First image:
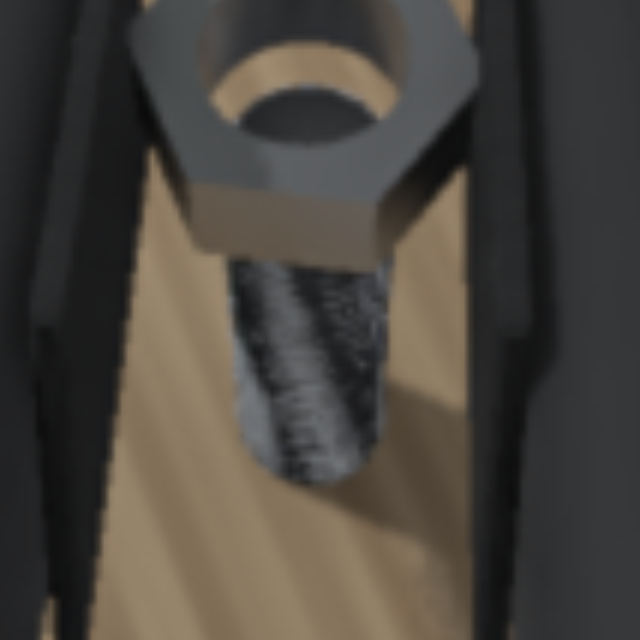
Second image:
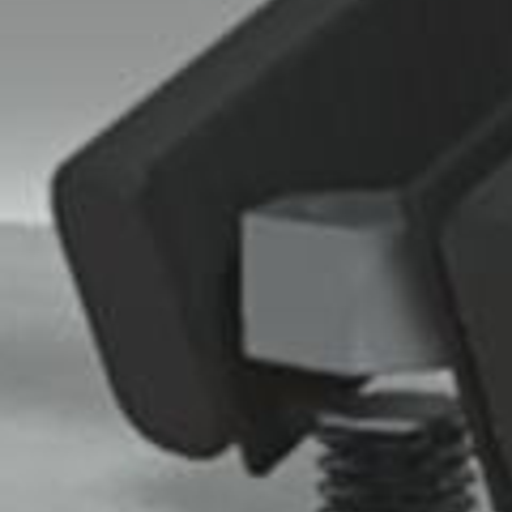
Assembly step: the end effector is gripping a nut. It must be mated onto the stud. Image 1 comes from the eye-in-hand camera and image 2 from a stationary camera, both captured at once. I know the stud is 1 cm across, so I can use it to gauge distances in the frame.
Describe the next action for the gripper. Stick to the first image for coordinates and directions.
It's lined up and straight, so slide it straight on.
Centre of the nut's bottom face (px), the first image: (305, 130)
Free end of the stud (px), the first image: (307, 158)
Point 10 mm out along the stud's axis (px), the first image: (306, 69)
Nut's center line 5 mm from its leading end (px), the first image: (305, 85)
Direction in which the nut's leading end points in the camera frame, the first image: [-0.01, 0.48, 0.88]
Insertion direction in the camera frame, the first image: [-0.01, 0.47, 0.88]
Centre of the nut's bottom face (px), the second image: (396, 350)
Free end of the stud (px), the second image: (395, 404)
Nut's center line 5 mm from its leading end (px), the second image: (396, 267)
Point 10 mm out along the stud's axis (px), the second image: (395, 237)
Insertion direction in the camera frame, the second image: [0.00, 0.99, 0.15]
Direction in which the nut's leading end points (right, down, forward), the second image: [0.00, 0.99, 0.15]
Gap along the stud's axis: 3.2 mm
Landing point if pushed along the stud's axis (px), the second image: (396, 404)
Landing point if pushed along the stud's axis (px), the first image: (306, 158)
